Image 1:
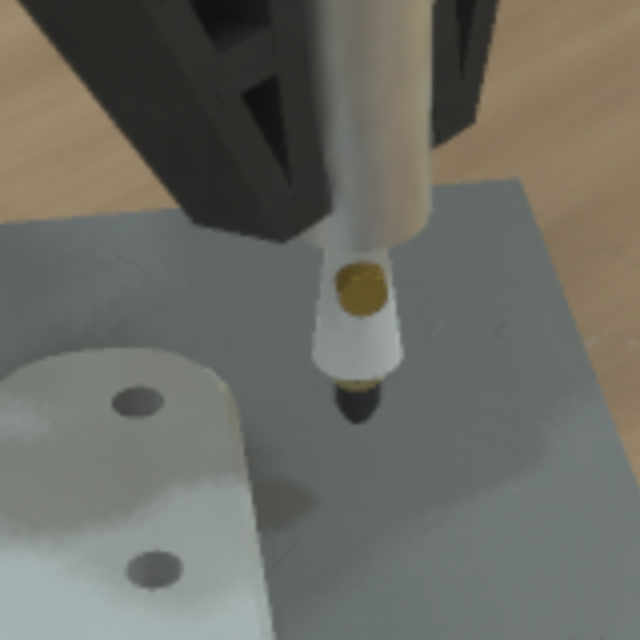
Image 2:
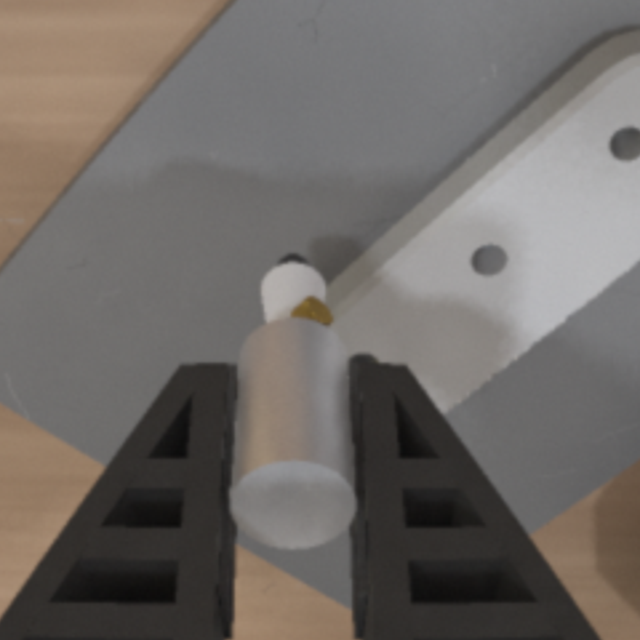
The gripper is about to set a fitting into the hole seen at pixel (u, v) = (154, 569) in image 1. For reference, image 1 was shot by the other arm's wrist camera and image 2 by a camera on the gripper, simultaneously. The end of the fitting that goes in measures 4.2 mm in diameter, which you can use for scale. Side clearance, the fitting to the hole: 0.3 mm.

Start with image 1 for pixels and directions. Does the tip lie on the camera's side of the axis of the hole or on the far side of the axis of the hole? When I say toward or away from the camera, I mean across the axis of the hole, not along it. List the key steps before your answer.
Image 1: tip at (357, 415), hole at (154, 569)
Image 2: tip at (293, 260), hole at (489, 260)
Let g be the gap along the axis, d the offset away from image 1's camera, and s the offset to the right in image 1
s ≈ 17.9 mm
In image 1 it looks 11.7 mm out along the axis: 0.76 g + 0.65 d - 0.05 s = 11.7
In image 2 it looks -23.3 mm across the axis (right is positive): -0.9 d - 0.43 s = -23.3
Solving: g = 1.7 mm, d = 17.3 mm
Answer: far side
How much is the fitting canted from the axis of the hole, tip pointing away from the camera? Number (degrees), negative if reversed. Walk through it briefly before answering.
Tip at (357, 415)
30 mm back along its center line: (354, 106)
If it were straight, that would be at (354, 106)
The difference has a component of 0.0 px towards the camera
At about 6.34 px/mm, that's 0.0 / 6.34 = 0.0 mm
Its back end leans asin(0.0 / 30) = 0° that way
Answer: 0
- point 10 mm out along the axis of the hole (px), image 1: (145, 474)
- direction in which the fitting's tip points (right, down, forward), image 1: [0.03, 0.74, 0.68]
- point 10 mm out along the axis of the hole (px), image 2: (501, 305)
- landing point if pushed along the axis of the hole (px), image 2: (293, 253)
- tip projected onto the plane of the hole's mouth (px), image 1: (357, 430)
